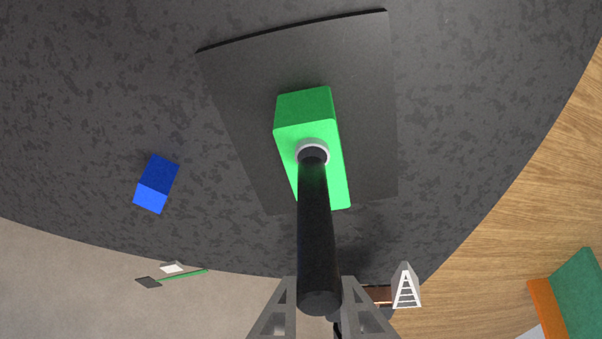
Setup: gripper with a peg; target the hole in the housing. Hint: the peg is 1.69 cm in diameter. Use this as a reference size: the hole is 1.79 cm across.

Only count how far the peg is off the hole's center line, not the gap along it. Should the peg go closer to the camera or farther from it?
Closer

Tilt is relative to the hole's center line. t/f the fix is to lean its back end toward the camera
false

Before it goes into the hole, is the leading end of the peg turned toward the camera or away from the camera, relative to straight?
away

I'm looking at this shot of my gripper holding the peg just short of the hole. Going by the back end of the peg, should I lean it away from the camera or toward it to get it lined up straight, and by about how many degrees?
Away from the camera, 11°
